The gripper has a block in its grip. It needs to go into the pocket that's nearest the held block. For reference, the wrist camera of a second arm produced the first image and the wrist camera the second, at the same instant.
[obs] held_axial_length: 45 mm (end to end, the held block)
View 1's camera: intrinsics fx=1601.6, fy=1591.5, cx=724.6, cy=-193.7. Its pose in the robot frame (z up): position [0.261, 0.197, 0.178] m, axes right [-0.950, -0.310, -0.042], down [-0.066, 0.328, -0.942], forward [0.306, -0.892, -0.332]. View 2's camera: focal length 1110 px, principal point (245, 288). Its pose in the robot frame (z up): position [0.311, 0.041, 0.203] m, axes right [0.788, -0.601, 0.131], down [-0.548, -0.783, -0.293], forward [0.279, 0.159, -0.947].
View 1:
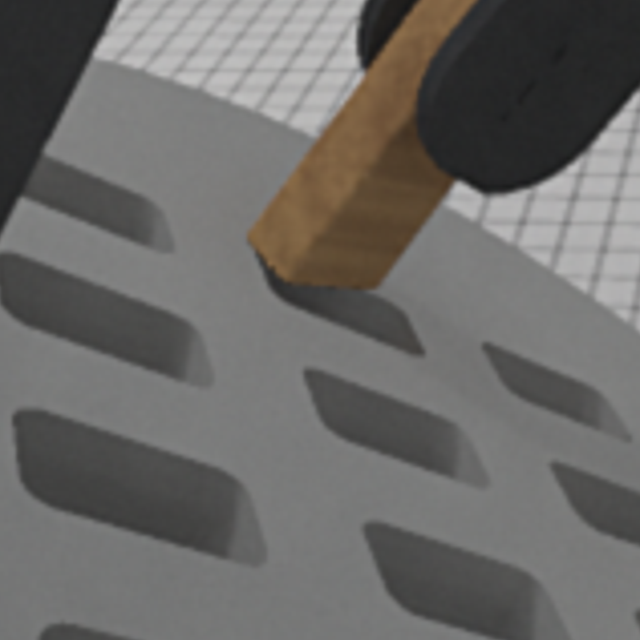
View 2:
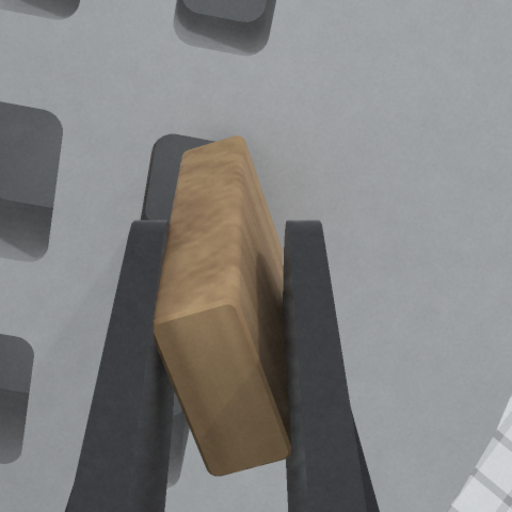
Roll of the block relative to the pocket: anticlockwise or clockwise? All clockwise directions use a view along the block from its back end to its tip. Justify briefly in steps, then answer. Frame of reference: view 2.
Across its tip, its midline runs from (202, 214) to (264, 195)
Matched to the pocket, that would run from (201, 199) to (265, 210)
So it's rolled about 29° anticlockwise
=> anticlockwise

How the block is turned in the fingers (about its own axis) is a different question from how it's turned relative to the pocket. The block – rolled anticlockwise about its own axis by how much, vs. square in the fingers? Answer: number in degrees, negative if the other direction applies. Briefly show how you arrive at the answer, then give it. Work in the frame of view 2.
Across its tip, its midline runs from (202, 214) to (264, 195)
Square in the fingers, that would run from (200, 204) to (265, 205)
So it's rolled about 18° anticlockwise
=> +18

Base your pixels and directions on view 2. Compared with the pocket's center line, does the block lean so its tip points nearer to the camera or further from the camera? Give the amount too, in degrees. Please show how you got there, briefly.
If it were straight, the block would be seen about 21° from end-on
It's seen about 22° from end-on
Its back end leans 22 - 21 = 1° further from the camera, so its tip points nearer to the camera
=> nearer, 1°

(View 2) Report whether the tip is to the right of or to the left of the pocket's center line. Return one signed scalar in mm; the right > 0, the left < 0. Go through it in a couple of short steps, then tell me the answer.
Tip at (233, 204), pocket at (187, 215)
Gap along the axis ≈ 0.3 mm
Pushed straight in, it lands at (233, 204)
Its miss has a component of 45.4 px to the right
Scale that way ≈ 8.01 px/mm
Offset = 45.4 / 8.01 = 5.7 mm
=> +5.7

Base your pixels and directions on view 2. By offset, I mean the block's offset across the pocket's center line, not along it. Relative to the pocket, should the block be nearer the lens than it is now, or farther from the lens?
Farther

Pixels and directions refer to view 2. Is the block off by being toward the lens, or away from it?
Toward the lens, 2.0 mm.

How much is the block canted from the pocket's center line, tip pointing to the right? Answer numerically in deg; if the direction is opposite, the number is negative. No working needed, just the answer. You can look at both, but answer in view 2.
+1

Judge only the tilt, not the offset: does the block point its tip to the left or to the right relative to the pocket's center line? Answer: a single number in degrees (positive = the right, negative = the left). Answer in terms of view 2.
+1
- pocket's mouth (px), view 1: (341, 302)
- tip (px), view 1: (311, 265)
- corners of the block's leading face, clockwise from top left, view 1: (240, 235), (335, 247), (378, 293), (284, 285)
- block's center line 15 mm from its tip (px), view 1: (394, 154)
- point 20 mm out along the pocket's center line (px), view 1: (450, 149)
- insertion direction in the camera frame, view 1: [-0.57, 0.82, -0.03]
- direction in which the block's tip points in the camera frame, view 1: [-0.59, 0.81, -0.03]
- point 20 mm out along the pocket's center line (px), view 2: (178, 281)
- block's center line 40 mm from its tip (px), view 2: (224, 365)
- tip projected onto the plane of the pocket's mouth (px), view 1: (310, 267)
